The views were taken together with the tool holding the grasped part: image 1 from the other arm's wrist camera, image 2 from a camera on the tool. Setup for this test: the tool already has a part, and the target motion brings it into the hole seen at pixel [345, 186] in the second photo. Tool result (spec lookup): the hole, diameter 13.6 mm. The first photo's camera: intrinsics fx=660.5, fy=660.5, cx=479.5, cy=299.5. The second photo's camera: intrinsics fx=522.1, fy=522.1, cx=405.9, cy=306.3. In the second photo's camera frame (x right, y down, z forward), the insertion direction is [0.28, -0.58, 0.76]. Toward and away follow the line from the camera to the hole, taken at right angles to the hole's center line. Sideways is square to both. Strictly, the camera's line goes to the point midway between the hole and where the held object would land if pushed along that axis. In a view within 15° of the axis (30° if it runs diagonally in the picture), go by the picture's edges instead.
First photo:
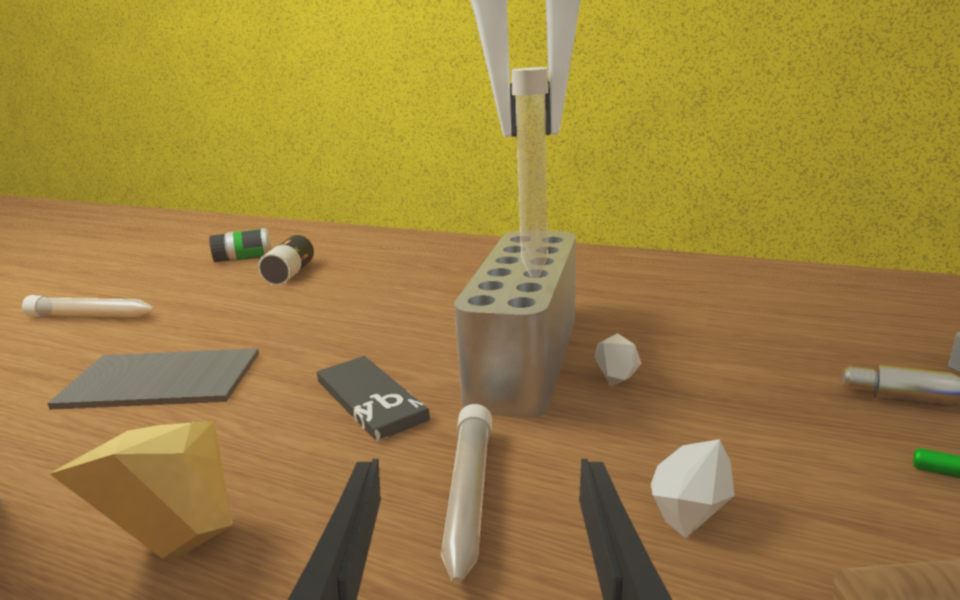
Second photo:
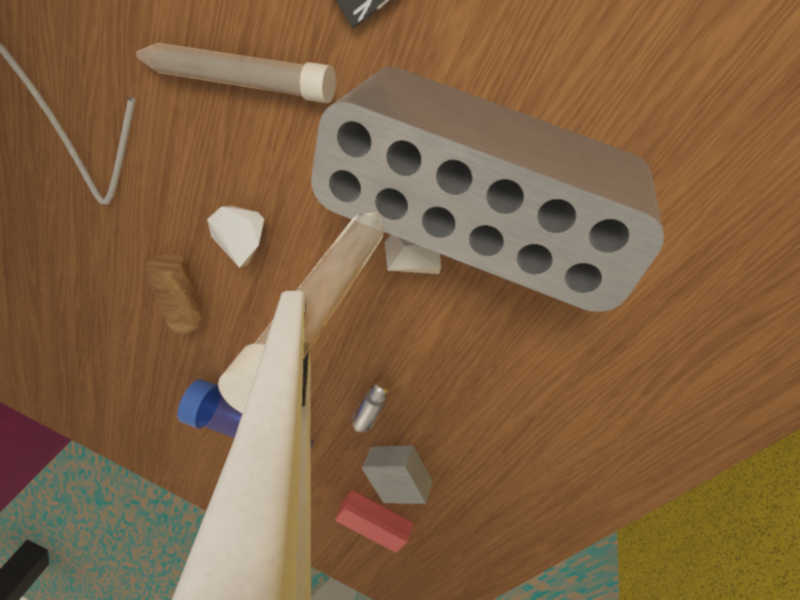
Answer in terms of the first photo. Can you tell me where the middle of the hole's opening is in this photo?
(521,302)
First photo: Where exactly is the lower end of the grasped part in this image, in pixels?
(535,279)
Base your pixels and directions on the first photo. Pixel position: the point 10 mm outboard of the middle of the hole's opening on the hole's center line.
(521,282)
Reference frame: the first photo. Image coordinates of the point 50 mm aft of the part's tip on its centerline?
(532,178)
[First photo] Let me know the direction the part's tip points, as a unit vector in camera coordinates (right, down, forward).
[0.06, 0.92, 0.38]
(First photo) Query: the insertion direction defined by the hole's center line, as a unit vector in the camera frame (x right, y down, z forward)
[0.05, 0.92, 0.38]
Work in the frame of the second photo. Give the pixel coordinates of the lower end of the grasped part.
(376,215)
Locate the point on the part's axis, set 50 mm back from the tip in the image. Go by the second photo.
(325,286)
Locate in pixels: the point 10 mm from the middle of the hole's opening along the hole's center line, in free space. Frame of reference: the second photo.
(335,197)
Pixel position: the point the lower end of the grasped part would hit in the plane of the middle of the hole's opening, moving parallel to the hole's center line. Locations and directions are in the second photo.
(381,209)
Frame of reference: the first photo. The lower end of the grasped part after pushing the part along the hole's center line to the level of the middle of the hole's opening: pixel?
(535,290)
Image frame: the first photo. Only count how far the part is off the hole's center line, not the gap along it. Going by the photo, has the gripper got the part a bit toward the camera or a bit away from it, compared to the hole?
A bit away from the camera, 15.4 mm.
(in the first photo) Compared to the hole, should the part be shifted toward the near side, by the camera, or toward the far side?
Toward the near side, 15.4 mm.
